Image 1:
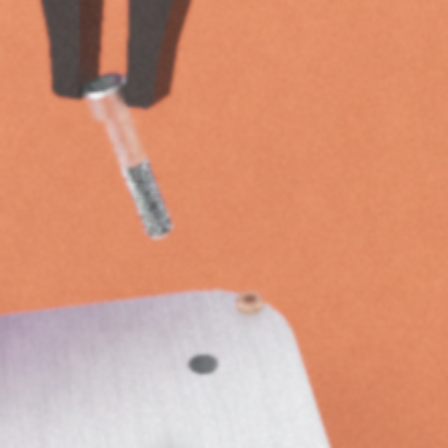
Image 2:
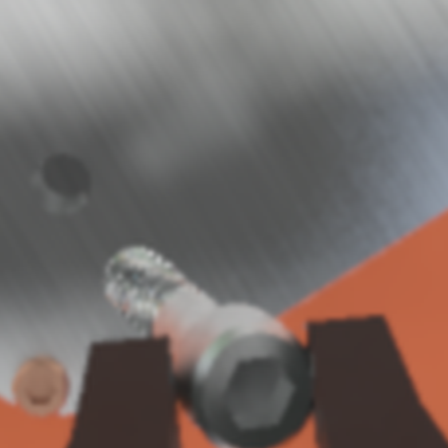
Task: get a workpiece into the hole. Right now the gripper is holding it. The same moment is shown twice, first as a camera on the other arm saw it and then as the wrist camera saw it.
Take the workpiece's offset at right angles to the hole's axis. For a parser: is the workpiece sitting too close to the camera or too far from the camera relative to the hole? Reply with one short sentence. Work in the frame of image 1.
It is too far from the camera.
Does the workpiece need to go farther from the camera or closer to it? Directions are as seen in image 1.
Closer to the camera, by 4 mm.
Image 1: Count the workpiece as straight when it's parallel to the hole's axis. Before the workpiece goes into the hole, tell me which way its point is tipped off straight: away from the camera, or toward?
Toward
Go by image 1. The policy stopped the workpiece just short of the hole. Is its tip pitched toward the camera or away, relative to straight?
Its tip is pitched toward the camera.
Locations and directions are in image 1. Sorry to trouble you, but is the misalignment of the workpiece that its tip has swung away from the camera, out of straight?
No
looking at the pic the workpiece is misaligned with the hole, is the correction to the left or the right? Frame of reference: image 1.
to the right
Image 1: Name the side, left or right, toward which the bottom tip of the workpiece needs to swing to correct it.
left
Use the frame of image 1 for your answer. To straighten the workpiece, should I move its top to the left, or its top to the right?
Top to the right
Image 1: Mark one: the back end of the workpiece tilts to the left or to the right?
left
